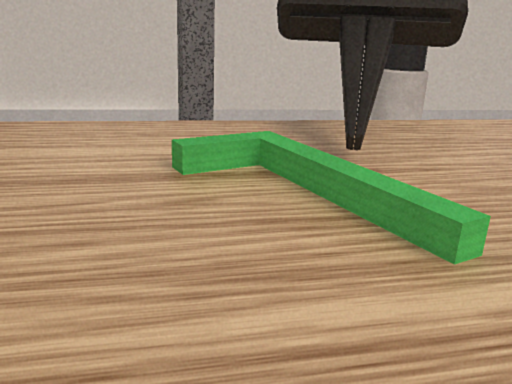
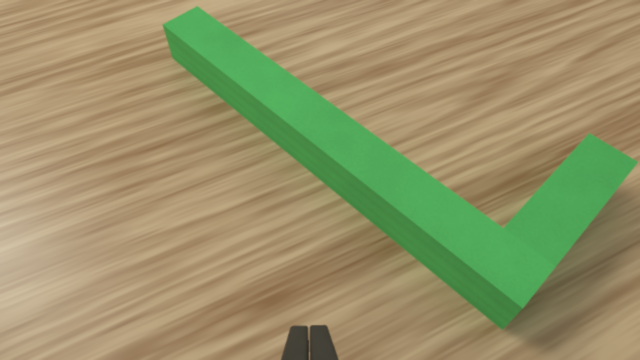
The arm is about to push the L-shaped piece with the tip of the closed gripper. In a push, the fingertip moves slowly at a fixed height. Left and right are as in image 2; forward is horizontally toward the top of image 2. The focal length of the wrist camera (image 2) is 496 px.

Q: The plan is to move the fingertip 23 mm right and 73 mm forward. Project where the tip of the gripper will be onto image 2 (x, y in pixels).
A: (376, 139)

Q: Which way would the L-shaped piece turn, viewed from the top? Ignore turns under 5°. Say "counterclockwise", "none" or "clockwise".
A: none

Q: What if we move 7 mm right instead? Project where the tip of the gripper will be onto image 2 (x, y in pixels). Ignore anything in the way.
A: (336, 349)

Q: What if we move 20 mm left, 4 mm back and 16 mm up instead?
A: (224, 346)

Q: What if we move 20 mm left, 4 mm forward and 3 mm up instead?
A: (233, 331)

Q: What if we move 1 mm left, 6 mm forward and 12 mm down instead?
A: (307, 340)

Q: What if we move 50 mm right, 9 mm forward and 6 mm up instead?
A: (494, 309)
